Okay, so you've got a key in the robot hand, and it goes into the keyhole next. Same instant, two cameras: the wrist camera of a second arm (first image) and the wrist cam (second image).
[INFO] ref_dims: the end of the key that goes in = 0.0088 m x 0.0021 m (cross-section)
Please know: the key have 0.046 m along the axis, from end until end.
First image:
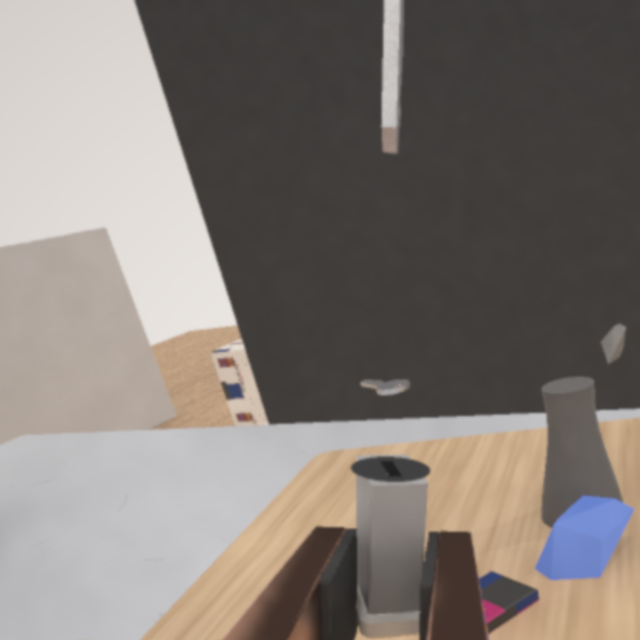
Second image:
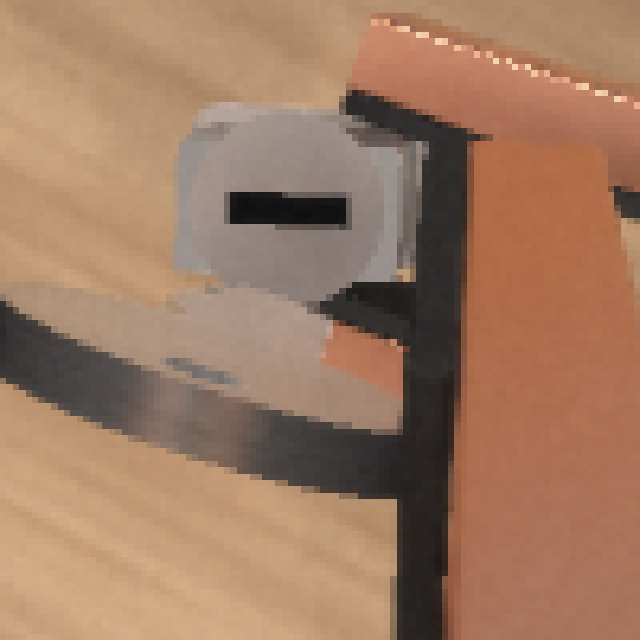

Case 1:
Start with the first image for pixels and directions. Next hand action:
Turn the key 16 degrees counterclockwise, as seen from its rear end. Shift the key 1.6 mm right and 2.1 mm farther from the camera. Then guide it straight in.
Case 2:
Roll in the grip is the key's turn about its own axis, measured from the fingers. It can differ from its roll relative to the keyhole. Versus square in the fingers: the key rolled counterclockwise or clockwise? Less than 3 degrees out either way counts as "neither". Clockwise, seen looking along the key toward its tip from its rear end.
Clockwise
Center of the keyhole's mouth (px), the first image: (390, 468)
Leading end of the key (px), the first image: (390, 152)
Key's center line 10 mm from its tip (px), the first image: (392, 76)
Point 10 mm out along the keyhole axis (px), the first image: (392, 415)
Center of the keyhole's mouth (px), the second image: (287, 209)
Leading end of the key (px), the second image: (259, 308)
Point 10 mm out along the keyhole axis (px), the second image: (278, 219)
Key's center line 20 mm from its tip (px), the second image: (231, 348)
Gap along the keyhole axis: 51.5 mm
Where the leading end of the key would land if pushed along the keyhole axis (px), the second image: (308, 237)
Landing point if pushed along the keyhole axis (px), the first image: (381, 472)
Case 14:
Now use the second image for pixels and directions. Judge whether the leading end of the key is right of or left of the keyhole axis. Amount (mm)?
1.6 mm right
